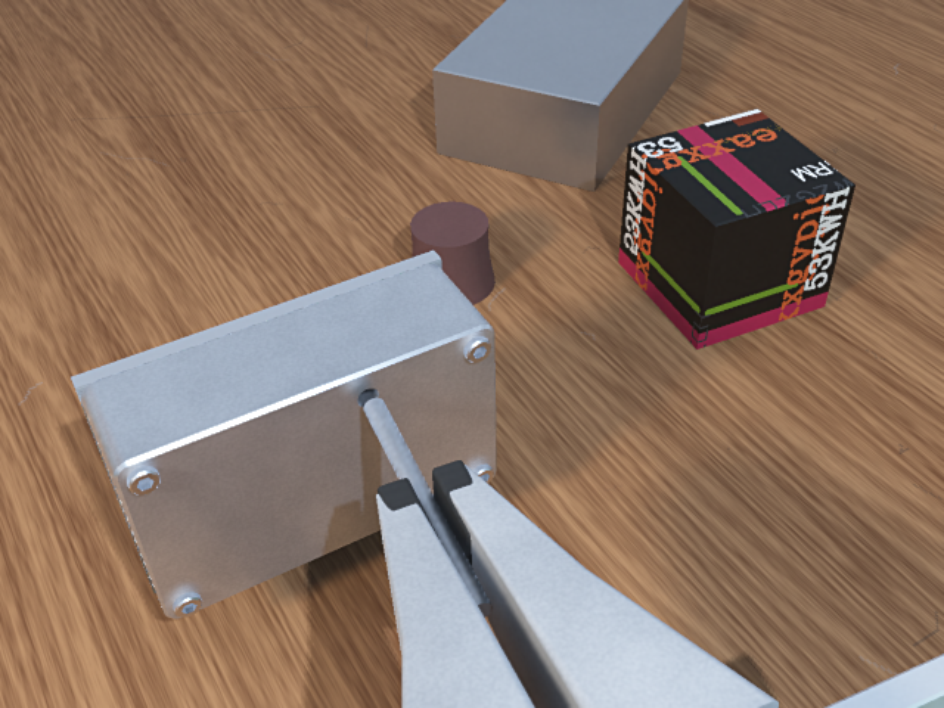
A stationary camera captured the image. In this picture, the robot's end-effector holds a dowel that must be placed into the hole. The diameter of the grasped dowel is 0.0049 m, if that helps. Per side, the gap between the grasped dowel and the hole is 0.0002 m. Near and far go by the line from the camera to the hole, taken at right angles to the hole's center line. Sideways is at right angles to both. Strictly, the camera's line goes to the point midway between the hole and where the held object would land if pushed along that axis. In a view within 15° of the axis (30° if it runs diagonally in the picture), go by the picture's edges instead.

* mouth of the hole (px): (368, 397)
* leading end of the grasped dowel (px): (374, 406)
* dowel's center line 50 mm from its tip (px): (460, 573)
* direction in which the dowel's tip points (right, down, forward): [-0.39, -0.60, 0.69]
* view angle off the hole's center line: 47 degrees
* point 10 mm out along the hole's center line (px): (387, 425)
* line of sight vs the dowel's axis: 46 degrees
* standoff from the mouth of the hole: 3 mm
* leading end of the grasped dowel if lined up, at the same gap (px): (374, 406)
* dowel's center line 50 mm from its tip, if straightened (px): (484, 565)

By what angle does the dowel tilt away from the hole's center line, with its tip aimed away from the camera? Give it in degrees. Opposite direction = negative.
+3

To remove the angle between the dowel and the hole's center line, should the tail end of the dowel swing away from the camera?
yes

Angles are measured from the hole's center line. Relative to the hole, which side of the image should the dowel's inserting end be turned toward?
Left

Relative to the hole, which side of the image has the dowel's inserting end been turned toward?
Right
